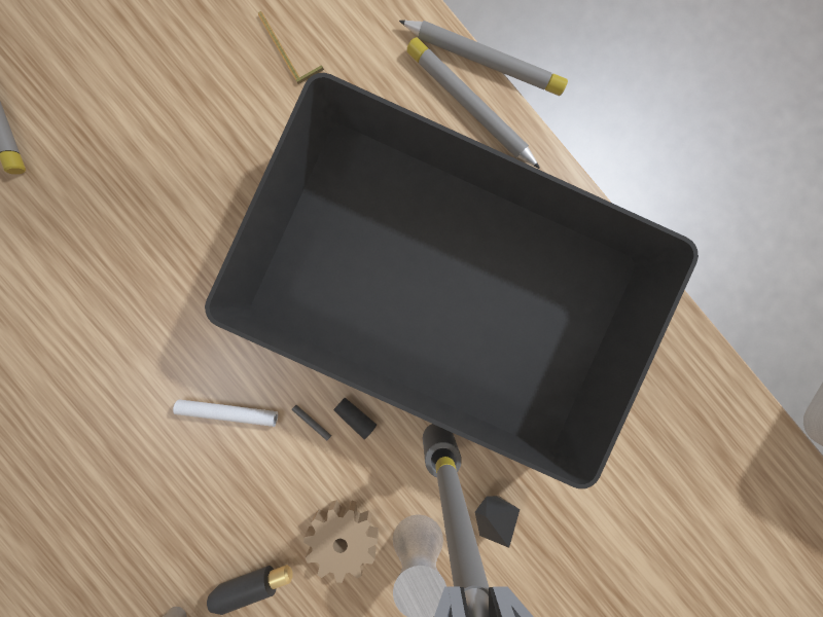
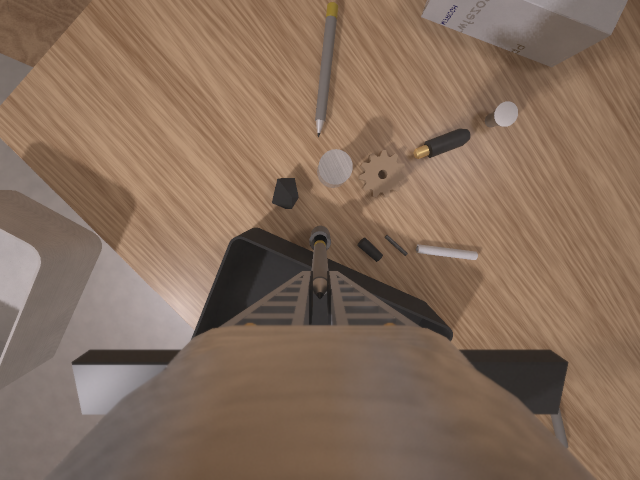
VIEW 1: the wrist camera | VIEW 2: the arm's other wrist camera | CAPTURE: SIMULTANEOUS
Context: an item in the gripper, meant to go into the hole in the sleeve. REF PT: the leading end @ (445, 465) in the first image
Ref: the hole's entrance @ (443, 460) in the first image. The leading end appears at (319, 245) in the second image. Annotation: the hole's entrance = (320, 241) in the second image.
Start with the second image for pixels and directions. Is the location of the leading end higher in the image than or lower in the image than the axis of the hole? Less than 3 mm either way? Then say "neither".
neither
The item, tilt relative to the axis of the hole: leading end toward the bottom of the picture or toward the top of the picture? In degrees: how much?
0 deg
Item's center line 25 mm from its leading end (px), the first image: (449, 485)
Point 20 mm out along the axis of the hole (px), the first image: (446, 474)
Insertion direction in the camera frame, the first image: [-0.01, 0.00, 1.00]
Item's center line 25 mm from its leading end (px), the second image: (319, 251)
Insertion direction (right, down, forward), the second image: [0.01, -0.19, 0.98]
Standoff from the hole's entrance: 0.011 m
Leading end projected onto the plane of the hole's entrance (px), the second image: (320, 243)
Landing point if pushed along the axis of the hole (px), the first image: (443, 458)
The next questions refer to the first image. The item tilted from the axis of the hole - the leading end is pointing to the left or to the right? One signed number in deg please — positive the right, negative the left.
0
